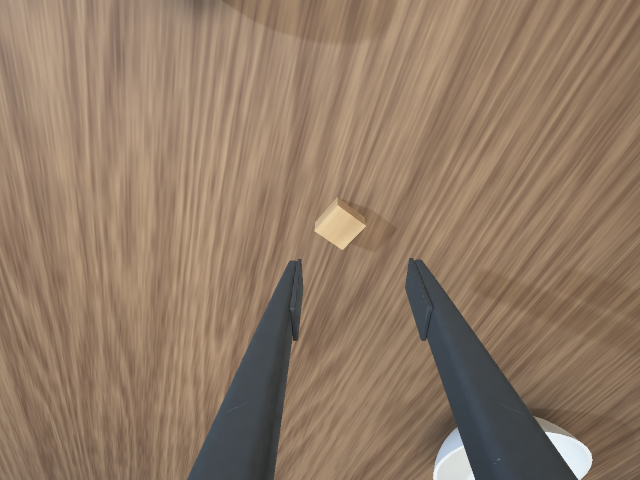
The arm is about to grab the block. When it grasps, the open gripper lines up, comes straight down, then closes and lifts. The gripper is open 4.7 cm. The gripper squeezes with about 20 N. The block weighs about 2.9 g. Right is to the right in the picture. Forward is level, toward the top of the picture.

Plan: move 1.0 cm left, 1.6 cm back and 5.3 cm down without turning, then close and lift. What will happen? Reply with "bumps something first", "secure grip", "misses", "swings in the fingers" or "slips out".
slips out
